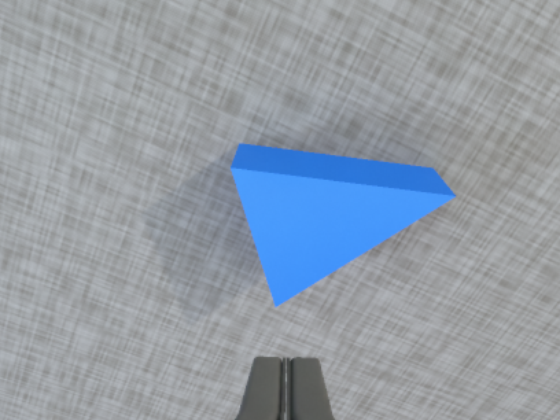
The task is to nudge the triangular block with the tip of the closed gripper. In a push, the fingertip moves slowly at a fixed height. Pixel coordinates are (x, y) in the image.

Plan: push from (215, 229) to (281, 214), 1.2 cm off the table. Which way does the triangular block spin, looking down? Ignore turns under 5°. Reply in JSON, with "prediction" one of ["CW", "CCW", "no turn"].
{"prediction": "no turn"}

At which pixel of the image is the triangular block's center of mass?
(317, 210)

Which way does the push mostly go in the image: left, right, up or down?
right
